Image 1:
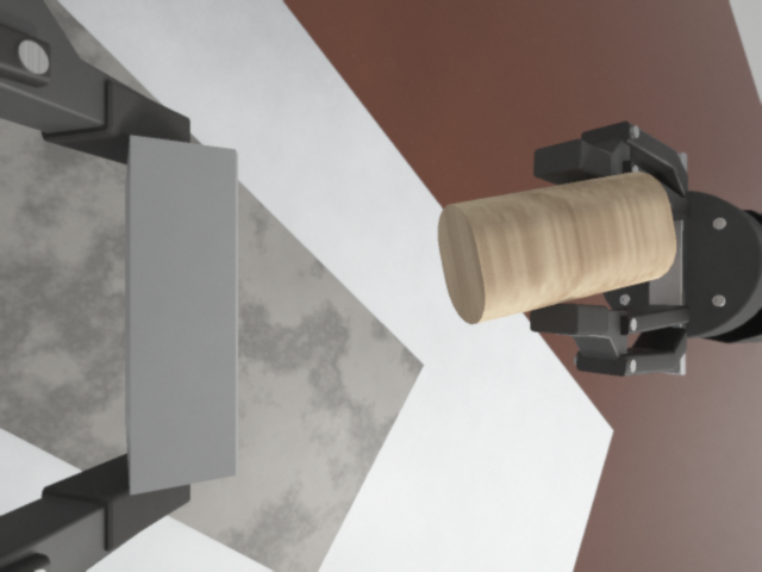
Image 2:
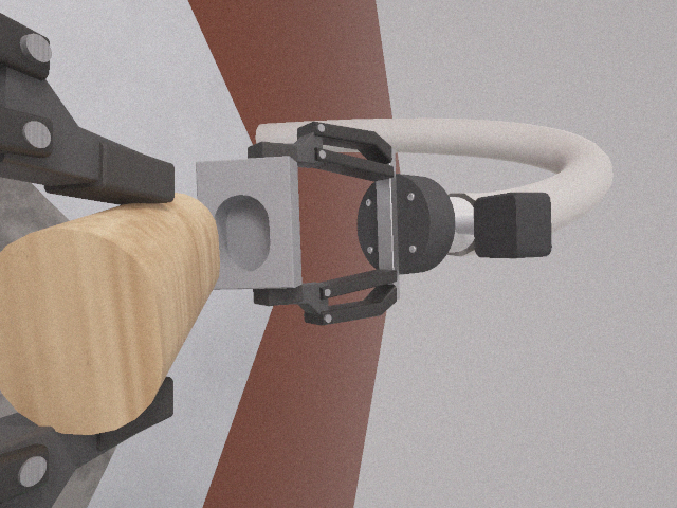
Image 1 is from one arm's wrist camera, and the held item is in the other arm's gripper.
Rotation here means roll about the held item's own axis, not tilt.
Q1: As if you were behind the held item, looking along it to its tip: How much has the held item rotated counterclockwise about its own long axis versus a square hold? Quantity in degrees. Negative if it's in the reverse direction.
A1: 1

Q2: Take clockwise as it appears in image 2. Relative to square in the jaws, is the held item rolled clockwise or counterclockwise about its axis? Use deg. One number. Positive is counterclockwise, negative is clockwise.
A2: 1

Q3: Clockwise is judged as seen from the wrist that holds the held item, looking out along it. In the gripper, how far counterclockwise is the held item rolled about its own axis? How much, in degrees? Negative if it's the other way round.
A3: 1
